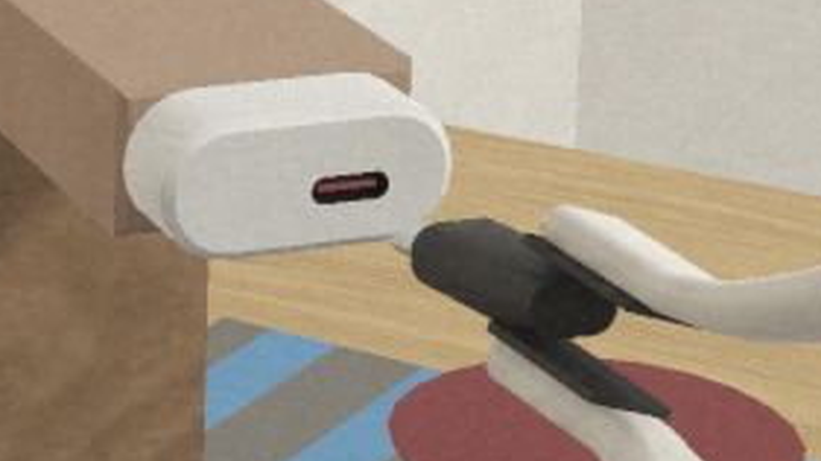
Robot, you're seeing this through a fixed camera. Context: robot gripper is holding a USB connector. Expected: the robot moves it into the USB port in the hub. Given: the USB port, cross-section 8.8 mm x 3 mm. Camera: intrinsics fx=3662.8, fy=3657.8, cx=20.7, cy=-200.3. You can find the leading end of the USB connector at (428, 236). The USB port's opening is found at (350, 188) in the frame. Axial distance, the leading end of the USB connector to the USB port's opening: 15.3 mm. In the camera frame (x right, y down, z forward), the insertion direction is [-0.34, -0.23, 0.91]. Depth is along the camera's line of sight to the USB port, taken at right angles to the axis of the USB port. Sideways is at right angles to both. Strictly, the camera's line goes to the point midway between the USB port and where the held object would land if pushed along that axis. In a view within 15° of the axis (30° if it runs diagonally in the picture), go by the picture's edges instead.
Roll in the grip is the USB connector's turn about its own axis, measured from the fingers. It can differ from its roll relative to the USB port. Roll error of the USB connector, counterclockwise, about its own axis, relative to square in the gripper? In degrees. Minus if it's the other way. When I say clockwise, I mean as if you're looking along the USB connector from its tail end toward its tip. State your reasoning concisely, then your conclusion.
Across its tip, its midline runs from (428, 224) to (428, 248)
Square in the fingers, that would run from (432, 224) to (424, 248)
So it's rolled about 21° counterclockwise
So: 21

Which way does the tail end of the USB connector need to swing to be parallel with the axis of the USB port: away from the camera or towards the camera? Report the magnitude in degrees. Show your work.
Tip at (428, 236)
30 mm back along its center line: (564, 304)
If it were straight, that would be at (571, 345)
The difference has a component of 28.5 px towards the camera
At about 8.97 px/mm, that's 28.5 / 8.97 = 3.2 mm
Its tail end leans asin(3.2 / 30) = 6° that way, so its tip points away from the camera
So: 6 degrees away

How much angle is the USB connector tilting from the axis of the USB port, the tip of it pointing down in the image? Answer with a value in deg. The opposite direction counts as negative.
5

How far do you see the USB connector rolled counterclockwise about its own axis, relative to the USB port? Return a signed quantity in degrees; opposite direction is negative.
-1

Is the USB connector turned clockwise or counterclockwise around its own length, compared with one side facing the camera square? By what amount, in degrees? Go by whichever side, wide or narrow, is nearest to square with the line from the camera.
29 degrees counterclockwise
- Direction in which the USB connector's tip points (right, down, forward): [-0.31, -0.10, 0.94]
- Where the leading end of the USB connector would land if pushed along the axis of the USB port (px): (362, 186)
